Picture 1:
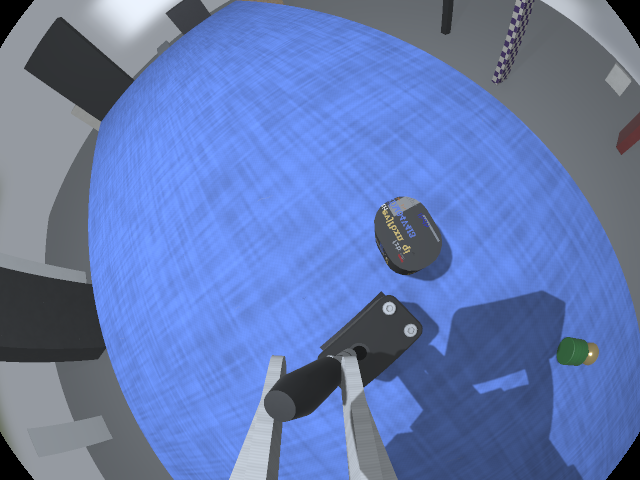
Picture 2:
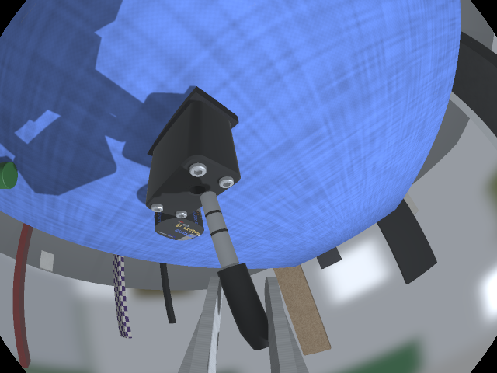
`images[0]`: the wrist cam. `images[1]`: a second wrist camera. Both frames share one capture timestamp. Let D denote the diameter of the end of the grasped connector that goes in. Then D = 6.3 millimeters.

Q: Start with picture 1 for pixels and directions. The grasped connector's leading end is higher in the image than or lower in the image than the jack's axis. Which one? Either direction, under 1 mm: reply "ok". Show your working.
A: Tip at (349, 355), jack at (359, 353)
Gap along the axis ≈ 2.9 mm
Pushed straight in, it lands at (349, 354)
Its miss has a component of 1.0 px toward the bottom of the picture
Scale that way ≈ 2.24 px/mm
Offset = 1.0 / 2.24 = 0.4 mm
=> ok

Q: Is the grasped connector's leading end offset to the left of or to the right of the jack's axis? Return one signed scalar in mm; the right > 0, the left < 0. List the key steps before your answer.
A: Tip at (349, 355), jack at (359, 353)
Gap along the axis ≈ 2.9 mm
Pushed straight in, it lands at (349, 354)
Its miss has a component of 9.4 px to the left
Scale that way ≈ 2.36 px/mm
Offset = 9.4 / 2.36 = 4.0 mm
=> -4.0

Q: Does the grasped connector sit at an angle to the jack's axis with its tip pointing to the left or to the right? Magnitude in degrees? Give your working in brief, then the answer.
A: Tip at (349, 355)
50 mm back along its center line: (299, 392)
If it were straight, that would be at (339, 398)
The difference has a component of 40.4 px to the left
At about 4.74 px/mm, that's 40.4 / 4.74 = 8.5 mm
Its back end leans asin(8.5 / 50) = 10° that way, so its tip points to the right
=> 10° right
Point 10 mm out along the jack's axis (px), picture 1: (359, 357)
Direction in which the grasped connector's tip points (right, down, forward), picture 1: [0.33, 0.30, 0.90]
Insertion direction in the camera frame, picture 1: [0.16, 0.30, 0.94]
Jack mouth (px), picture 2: (197, 190)
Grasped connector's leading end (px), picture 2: (207, 194)
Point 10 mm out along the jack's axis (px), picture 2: (198, 212)
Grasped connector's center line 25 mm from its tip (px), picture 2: (226, 254)
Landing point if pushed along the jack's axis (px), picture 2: (206, 188)
